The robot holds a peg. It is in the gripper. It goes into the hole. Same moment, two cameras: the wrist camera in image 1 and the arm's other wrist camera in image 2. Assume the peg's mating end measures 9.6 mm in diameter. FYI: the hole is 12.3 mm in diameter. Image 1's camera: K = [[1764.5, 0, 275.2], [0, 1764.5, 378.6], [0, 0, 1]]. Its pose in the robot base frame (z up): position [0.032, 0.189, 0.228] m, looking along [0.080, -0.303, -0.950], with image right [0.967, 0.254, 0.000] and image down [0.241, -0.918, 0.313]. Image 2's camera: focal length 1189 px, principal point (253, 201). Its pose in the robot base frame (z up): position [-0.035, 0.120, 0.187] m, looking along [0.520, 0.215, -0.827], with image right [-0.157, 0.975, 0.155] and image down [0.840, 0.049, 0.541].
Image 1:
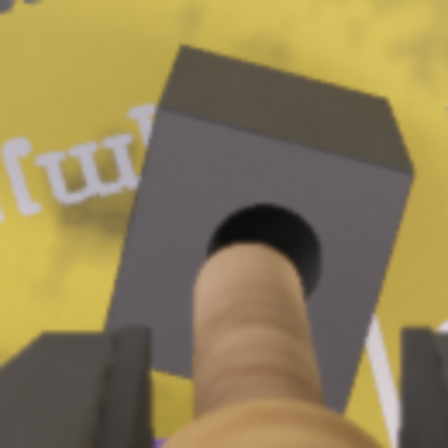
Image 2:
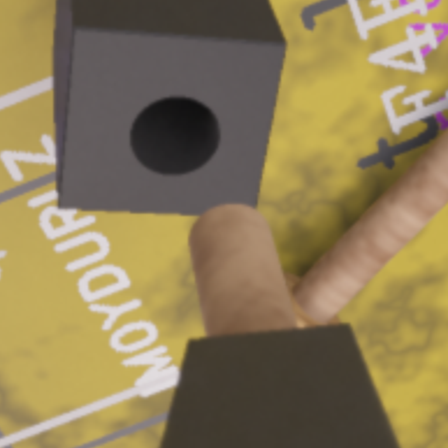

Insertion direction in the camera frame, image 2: [-0.15, -0.54, 0.83]
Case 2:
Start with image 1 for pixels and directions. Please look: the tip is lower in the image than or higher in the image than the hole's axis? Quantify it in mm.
Higher, 4 mm
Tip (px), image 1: (248, 296)
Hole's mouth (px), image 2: (175, 136)
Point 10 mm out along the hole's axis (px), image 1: (263, 285)
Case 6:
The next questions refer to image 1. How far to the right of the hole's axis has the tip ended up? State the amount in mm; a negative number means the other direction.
-1
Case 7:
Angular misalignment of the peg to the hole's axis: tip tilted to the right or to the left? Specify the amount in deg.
Left, 2°
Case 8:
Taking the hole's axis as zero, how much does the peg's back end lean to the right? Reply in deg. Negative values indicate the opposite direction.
2
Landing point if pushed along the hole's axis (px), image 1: (251, 226)
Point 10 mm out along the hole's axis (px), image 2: (183, 175)
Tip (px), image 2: (229, 237)
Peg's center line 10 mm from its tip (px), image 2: (242, 292)
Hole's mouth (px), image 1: (264, 260)
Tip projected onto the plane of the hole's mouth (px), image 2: (201, 123)
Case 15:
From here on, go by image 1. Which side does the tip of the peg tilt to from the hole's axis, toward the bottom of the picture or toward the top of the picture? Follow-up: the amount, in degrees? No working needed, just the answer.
0°
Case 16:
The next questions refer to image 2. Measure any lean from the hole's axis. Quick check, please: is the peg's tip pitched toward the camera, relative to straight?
Yes
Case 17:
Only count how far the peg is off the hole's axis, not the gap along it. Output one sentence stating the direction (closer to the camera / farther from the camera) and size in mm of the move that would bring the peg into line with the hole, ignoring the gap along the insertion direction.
Move it 1 mm farther from the camera.
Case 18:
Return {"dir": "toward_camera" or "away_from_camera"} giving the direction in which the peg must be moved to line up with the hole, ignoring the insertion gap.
{"dir": "away_from_camera"}
